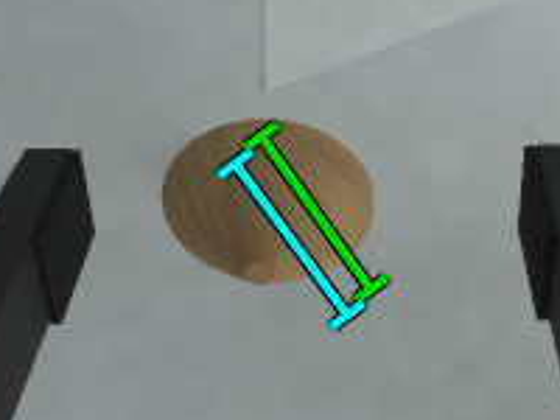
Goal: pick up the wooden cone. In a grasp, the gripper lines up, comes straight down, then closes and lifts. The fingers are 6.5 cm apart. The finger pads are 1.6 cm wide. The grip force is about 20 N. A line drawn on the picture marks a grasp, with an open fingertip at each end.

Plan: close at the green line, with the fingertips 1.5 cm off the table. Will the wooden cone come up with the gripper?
No.
